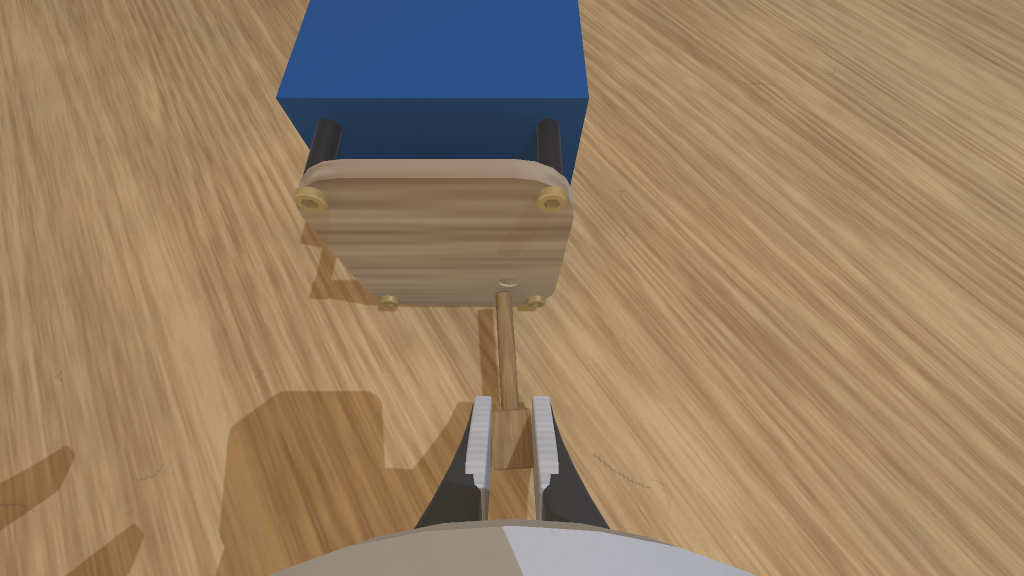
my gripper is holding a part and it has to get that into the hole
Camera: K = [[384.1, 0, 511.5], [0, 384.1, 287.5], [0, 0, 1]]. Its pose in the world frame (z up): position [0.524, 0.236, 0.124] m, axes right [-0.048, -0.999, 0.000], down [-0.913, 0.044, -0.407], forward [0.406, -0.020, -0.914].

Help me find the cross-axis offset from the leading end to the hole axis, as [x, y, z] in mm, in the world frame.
[-0.1, -1.6, 3.4]
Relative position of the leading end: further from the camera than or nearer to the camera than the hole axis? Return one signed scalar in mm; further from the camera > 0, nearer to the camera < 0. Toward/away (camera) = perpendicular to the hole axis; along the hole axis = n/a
3.4
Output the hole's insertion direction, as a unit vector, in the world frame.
[1.00, -0.05, 0.00]
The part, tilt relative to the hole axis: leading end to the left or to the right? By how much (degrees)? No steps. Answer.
Left, 4 deg
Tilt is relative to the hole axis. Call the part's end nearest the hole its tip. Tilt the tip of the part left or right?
Right
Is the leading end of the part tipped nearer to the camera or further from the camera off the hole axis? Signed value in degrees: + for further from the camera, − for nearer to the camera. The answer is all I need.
-5
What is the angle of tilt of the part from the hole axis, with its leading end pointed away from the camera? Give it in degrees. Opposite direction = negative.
-5
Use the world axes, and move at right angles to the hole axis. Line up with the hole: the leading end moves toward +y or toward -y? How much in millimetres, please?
-y, 1.6 mm
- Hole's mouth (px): (508, 282)
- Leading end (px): (503, 293)
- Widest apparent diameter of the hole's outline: 17 px
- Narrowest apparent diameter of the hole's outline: 7 px
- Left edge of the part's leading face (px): (496, 293)
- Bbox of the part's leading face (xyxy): [496, 290, 510, 295]
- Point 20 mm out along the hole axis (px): (508, 348)
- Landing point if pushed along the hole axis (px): (503, 287)
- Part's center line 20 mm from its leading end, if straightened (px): (502, 358)
